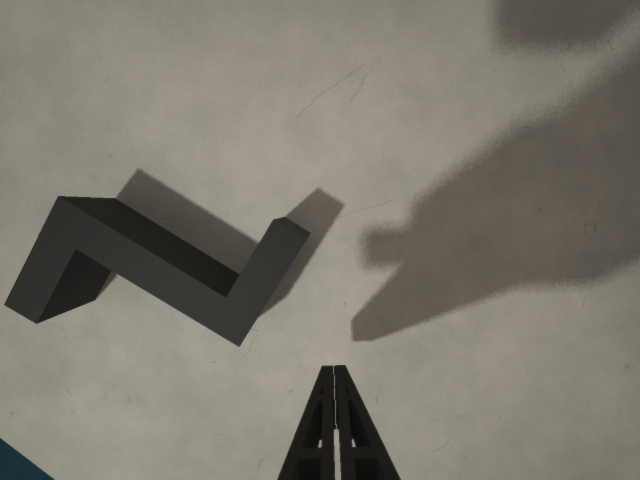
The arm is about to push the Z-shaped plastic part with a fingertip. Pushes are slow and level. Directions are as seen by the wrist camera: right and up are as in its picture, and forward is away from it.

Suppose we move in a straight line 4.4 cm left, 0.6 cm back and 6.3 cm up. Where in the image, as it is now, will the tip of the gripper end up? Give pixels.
(229, 235)

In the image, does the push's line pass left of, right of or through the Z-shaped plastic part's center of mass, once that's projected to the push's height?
Right of it

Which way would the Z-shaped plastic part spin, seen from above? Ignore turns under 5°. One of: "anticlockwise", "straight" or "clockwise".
anticlockwise

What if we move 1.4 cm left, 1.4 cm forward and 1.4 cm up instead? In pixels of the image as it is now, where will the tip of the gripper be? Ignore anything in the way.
(303, 334)
